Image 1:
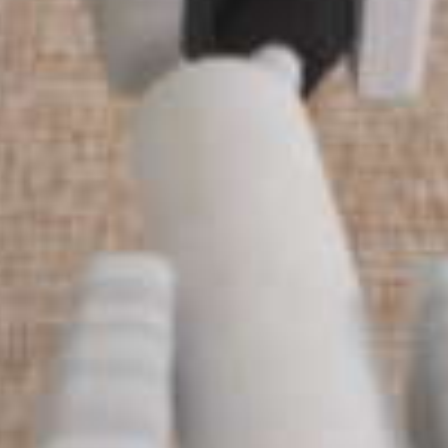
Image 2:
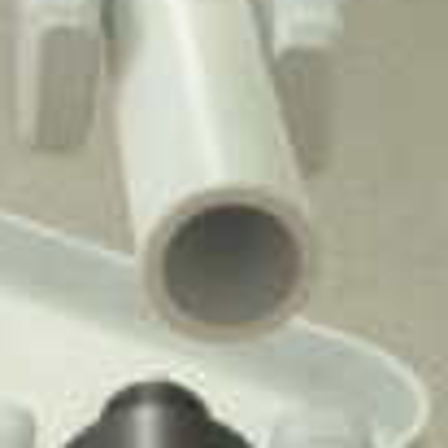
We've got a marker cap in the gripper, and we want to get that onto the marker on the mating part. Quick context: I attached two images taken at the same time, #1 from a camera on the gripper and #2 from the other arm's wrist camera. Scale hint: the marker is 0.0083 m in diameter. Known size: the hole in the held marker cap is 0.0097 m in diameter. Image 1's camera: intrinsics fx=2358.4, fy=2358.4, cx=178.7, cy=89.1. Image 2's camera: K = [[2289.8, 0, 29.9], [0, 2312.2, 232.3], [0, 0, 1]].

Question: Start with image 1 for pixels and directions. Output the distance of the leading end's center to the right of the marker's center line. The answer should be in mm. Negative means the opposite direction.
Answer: -5

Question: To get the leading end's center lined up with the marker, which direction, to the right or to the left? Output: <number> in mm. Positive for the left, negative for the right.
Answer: -5

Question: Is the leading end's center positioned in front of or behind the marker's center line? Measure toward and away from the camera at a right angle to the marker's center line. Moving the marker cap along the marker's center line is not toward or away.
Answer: in front

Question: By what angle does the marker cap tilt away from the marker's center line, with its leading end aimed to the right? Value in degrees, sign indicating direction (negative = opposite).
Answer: -3

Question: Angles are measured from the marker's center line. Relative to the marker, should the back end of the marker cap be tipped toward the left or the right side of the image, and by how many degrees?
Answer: Toward the left side, 3 degrees

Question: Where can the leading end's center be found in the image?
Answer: (217, 136)

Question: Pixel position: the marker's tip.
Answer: (279, 104)

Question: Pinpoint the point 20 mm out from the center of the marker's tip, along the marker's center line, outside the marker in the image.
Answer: (303, 246)

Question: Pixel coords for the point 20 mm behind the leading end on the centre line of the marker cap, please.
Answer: (255, 292)

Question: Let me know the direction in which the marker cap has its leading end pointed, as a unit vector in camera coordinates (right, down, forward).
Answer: [-0.10, -0.47, 0.88]

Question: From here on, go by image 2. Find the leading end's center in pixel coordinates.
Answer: (230, 266)

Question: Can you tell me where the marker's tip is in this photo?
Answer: (153, 385)

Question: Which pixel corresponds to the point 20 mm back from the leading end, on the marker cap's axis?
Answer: (202, 140)

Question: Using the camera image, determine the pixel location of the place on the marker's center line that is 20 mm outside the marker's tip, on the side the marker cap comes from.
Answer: (148, 241)

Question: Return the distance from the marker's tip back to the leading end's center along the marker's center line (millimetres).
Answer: 11

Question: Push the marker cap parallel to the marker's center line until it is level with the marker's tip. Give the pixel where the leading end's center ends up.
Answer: (239, 346)

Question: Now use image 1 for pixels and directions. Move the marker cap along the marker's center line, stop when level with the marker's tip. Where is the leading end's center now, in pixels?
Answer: (208, 65)
